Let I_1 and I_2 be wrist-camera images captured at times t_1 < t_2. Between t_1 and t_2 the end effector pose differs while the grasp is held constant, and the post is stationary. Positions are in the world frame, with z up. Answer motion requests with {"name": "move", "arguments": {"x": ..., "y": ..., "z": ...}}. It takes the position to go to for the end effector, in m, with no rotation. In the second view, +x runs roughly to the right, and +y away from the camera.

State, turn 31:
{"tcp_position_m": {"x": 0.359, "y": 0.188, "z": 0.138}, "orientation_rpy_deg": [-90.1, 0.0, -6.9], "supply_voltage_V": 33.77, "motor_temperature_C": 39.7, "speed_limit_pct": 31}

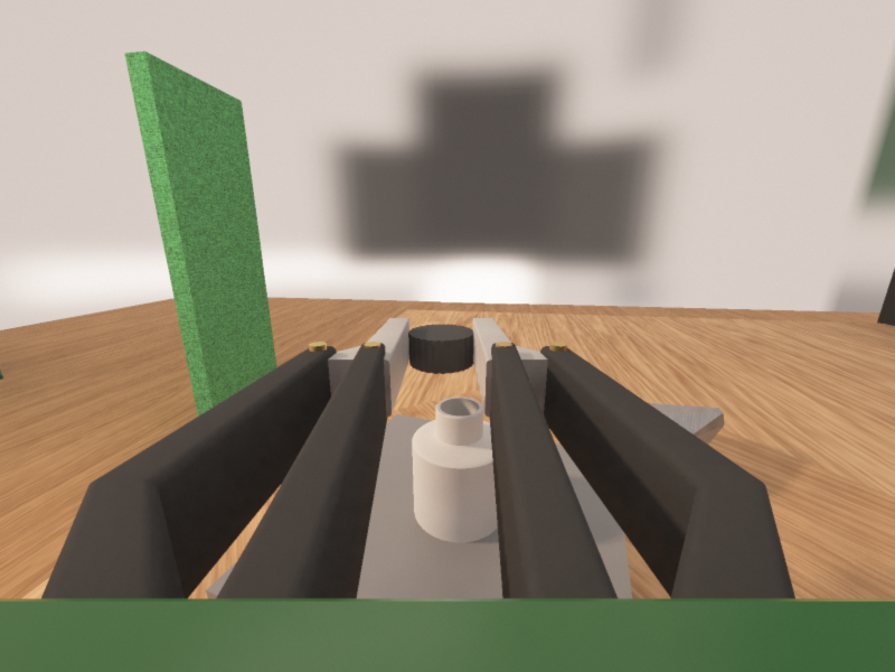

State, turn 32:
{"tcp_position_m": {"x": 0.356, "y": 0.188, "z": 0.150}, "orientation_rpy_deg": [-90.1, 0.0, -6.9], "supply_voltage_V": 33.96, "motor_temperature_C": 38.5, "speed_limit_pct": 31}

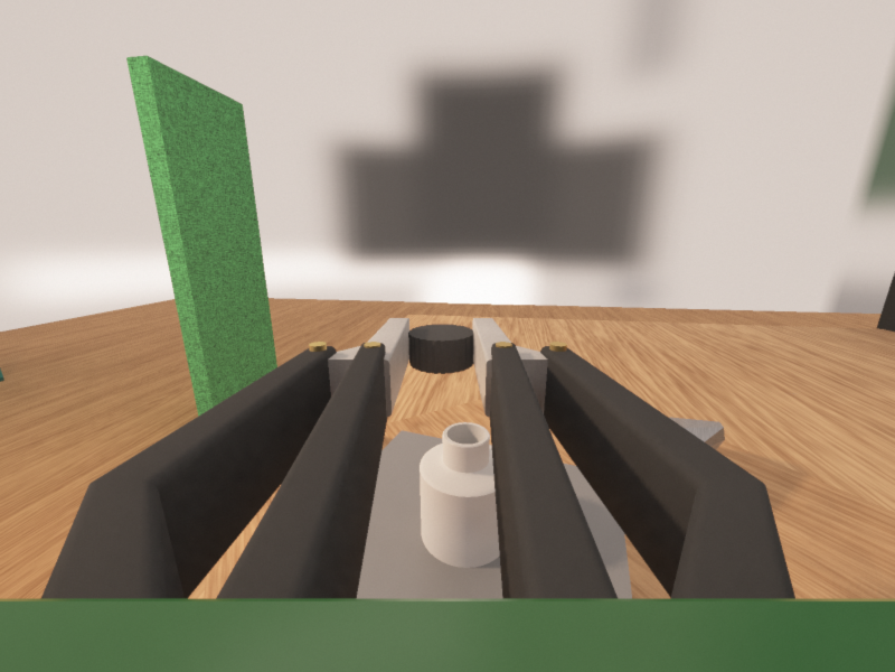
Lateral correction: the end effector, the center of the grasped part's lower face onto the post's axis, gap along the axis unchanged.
{"name": "move", "arguments": {"x": 0.365, "y": 0.181, "z": 0.150}}
